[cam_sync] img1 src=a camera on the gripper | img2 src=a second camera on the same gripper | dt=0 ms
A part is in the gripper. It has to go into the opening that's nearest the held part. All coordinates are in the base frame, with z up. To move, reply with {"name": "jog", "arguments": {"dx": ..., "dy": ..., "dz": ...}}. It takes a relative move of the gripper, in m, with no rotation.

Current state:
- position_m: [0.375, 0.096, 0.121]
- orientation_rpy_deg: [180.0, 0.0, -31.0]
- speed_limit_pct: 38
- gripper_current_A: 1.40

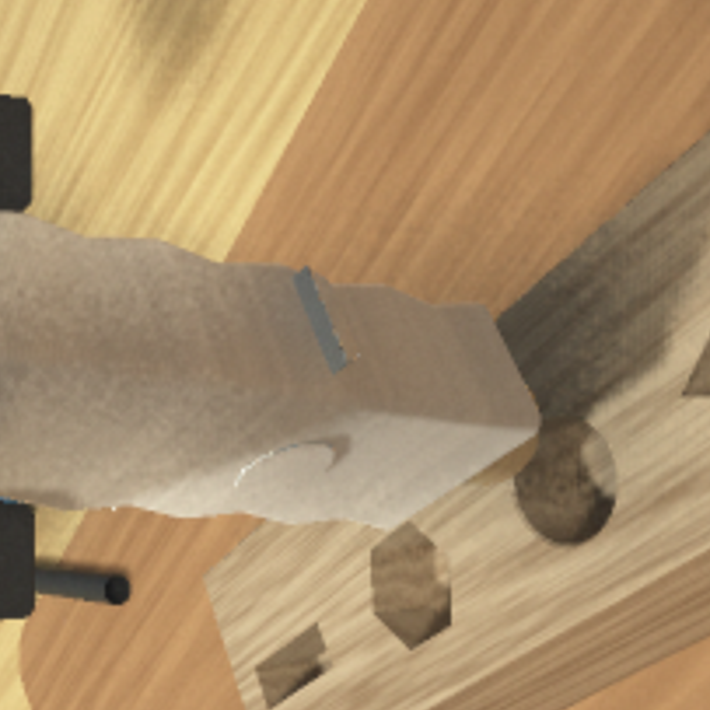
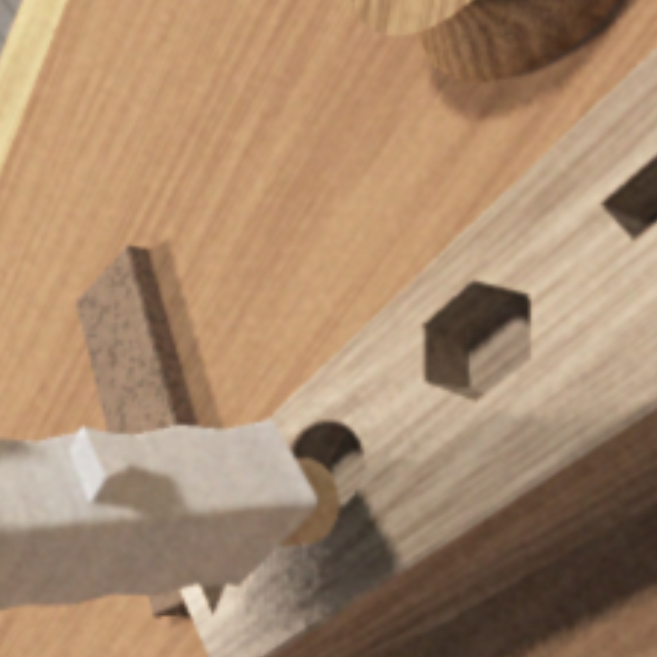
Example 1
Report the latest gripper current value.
1.40 A

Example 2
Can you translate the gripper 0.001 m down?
{"name": "jog", "arguments": {"dx": 0.000, "dy": 0.000, "dz": -0.001}}

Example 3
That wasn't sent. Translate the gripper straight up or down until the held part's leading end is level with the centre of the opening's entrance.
{"name": "jog", "arguments": {"dx": 0.000, "dy": 0.000, "dz": -0.007}}
